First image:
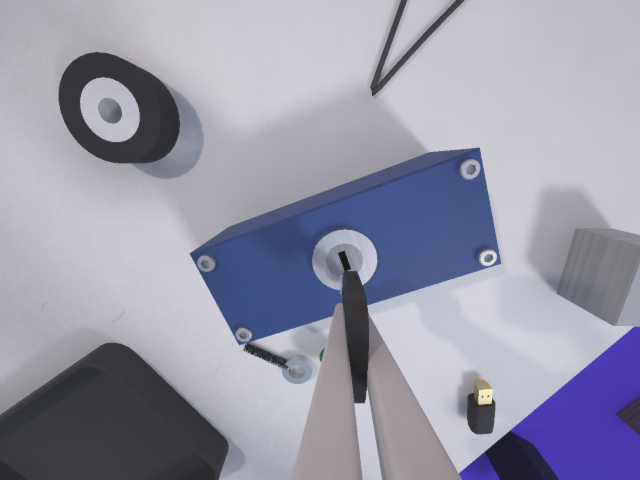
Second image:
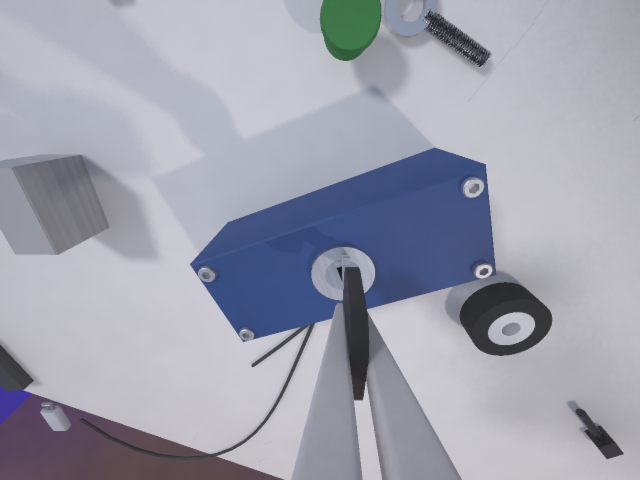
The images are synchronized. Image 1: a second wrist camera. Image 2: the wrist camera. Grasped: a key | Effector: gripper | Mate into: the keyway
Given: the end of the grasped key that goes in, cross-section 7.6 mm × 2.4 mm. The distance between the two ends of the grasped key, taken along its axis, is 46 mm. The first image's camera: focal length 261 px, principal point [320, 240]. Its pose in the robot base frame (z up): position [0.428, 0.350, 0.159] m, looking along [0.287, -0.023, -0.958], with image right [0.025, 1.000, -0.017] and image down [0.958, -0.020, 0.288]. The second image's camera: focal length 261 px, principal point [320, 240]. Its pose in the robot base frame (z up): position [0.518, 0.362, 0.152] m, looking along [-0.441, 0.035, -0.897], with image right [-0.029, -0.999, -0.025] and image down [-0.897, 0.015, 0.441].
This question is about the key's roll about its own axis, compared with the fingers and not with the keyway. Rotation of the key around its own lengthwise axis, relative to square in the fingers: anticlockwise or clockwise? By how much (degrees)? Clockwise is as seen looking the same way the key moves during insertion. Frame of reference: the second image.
0.0°
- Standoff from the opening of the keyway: 0.7 mm
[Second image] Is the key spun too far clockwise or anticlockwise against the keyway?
clockwise
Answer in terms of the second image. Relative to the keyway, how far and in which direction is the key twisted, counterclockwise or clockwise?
It's twisted 20.3° clockwise.
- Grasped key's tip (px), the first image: [342, 281]
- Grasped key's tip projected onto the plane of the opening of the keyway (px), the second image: [345, 256]
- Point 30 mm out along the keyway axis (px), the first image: [353, 303]
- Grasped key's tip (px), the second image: [345, 257]
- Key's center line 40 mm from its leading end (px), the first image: [355, 349]
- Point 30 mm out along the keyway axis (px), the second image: [349, 337]
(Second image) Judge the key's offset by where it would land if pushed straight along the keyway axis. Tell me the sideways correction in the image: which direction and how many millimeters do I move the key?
Left, 1.5 mm
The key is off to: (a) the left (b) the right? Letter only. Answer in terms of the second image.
b
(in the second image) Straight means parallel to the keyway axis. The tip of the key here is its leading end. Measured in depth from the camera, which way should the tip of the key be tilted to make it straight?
Away from the camera
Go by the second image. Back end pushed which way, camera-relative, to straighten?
Toward the camera.
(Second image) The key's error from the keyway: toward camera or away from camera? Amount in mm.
Toward camera, 7.8 mm.
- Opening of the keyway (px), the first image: [344, 261]
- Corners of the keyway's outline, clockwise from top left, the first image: [337, 252], [344, 250], [351, 269], [344, 271]
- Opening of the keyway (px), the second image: [343, 275]
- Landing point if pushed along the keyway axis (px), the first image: [342, 280]
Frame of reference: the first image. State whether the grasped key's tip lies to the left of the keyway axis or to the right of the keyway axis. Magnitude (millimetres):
Left, 1.9 mm
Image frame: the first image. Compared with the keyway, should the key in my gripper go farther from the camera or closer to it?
It should go closer to the camera.
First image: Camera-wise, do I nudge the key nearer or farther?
nearer
